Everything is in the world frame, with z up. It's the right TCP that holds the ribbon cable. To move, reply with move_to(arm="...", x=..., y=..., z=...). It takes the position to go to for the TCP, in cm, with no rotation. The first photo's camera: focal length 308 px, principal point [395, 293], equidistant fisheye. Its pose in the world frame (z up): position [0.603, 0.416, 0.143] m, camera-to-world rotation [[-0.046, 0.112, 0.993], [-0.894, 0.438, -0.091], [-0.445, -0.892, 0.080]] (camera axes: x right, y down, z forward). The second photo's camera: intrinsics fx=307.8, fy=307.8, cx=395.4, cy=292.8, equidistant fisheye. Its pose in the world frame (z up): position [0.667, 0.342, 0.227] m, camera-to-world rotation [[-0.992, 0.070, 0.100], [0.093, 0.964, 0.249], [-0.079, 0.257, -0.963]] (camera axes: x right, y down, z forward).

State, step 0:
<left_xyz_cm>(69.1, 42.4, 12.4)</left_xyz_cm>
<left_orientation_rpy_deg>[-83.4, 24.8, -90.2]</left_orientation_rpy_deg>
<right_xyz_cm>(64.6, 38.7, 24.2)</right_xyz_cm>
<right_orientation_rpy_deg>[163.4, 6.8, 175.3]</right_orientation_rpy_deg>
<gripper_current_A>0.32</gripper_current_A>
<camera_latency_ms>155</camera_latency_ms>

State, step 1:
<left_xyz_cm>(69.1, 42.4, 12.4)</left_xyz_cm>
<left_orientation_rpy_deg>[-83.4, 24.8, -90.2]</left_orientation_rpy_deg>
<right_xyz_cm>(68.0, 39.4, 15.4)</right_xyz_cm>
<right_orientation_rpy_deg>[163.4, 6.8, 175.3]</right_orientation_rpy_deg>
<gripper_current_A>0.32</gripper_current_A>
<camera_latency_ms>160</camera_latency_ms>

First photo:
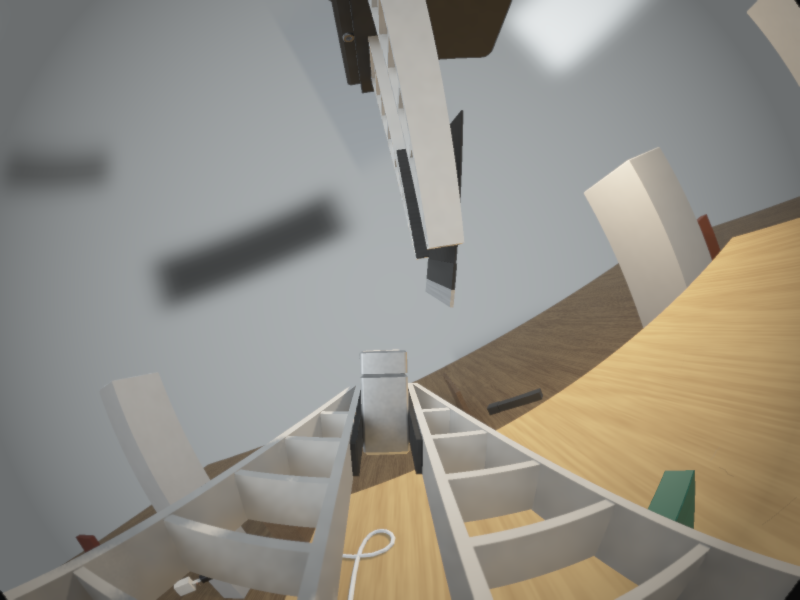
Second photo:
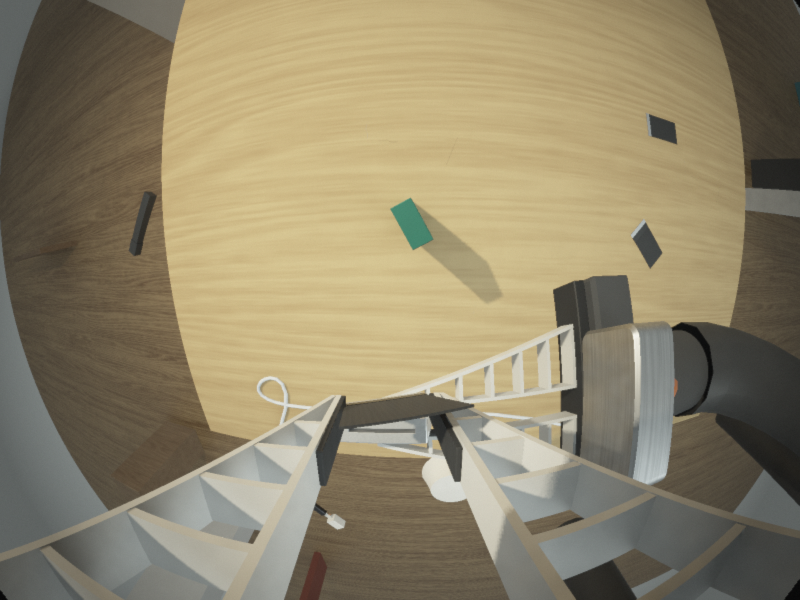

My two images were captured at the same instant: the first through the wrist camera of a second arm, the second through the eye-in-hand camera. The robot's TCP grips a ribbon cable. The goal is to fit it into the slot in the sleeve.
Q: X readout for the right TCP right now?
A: 68.0
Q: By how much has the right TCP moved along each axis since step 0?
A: (3.4, 0.7, -8.8)
